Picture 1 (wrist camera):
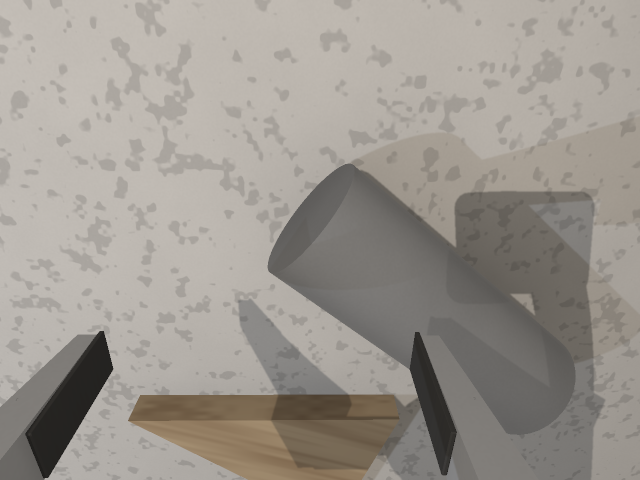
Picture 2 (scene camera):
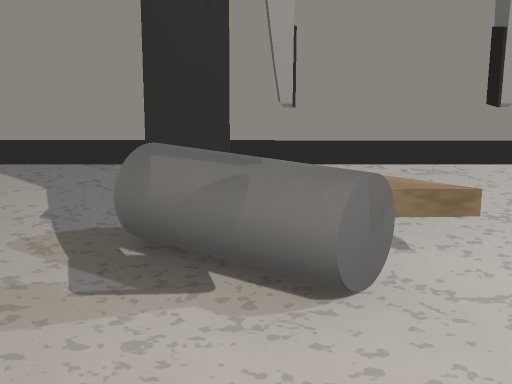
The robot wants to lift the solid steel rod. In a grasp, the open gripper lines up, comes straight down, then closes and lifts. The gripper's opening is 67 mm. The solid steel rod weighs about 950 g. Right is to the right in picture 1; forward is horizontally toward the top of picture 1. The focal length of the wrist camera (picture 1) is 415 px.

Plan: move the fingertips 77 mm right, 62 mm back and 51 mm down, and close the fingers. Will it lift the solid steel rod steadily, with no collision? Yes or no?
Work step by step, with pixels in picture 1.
Open fingertips: (394, 384) and (560, 384)
Their height above the table: 9 mm
Way in: clear.
The fingers overlap it by 28 mm from their tips.
They meet a corner or a slope.
That's too steep for friction to hold.
Answer: No

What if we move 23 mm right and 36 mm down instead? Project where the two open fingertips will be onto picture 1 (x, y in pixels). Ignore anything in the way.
(239, 267) and (460, 269)

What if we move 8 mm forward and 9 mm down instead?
(118, 298) and (406, 299)
